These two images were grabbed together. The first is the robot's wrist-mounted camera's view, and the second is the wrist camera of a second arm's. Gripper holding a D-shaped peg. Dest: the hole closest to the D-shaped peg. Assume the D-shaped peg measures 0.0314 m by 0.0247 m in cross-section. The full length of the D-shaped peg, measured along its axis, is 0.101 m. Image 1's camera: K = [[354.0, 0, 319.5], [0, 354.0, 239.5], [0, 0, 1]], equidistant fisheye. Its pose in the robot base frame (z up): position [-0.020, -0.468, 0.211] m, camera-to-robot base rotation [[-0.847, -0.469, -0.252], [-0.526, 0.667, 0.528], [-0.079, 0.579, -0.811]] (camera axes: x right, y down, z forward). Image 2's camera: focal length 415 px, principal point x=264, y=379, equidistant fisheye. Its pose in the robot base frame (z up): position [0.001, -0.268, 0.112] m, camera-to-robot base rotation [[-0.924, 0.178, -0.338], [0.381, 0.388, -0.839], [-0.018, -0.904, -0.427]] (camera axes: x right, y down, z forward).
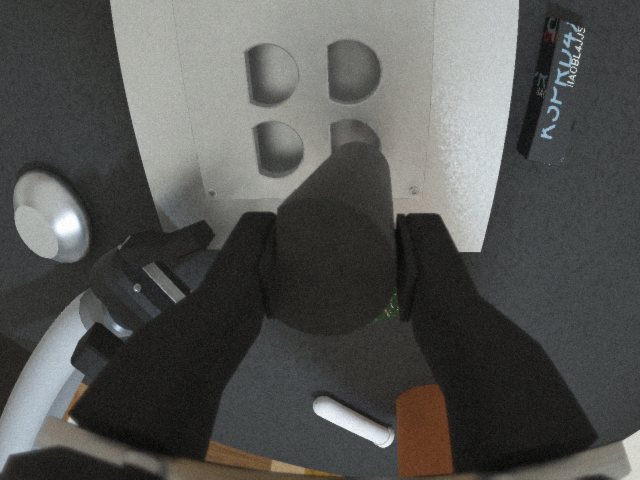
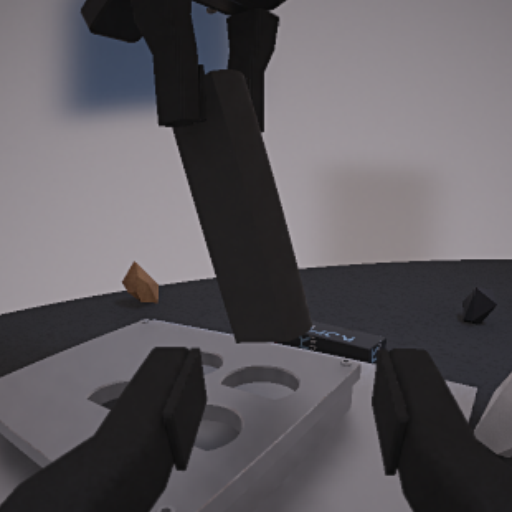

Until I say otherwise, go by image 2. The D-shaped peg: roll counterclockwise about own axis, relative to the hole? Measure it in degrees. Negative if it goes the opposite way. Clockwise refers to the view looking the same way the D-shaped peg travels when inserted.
-4
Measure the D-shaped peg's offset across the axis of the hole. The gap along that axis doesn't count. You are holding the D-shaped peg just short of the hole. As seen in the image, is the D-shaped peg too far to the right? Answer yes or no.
Yes
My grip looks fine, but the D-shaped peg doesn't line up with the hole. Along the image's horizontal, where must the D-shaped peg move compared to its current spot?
To the left of it.
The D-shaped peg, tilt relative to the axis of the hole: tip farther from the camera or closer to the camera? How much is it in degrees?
Closer, 3 degrees
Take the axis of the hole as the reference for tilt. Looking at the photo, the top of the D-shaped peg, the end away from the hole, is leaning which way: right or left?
left
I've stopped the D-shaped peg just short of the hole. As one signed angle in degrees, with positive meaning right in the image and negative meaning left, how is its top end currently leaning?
-14°
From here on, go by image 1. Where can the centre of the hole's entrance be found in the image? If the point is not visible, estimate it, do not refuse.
x=349, y=149
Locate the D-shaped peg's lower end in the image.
x=356, y=174
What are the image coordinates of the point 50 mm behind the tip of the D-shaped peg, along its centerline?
x=345, y=203
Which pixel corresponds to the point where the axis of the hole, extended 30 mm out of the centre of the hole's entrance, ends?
x=348, y=173
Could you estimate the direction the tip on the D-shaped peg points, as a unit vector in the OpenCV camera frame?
[0.17, -0.37, 0.91]
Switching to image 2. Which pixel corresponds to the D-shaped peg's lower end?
x=273, y=333
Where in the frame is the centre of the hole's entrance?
x=259, y=381
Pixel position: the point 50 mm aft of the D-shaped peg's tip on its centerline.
x=239, y=210
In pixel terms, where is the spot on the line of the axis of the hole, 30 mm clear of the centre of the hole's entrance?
x=257, y=311
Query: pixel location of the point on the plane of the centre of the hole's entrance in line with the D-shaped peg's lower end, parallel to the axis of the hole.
x=274, y=381
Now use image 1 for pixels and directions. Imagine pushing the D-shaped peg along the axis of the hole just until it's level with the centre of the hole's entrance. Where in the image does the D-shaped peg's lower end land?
x=356, y=158
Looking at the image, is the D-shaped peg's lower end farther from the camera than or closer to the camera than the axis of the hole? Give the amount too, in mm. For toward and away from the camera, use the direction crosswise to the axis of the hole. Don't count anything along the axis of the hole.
Farther, 4.8 mm
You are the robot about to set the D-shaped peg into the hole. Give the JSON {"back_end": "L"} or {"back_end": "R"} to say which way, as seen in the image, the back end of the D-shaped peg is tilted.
{"back_end": "L"}
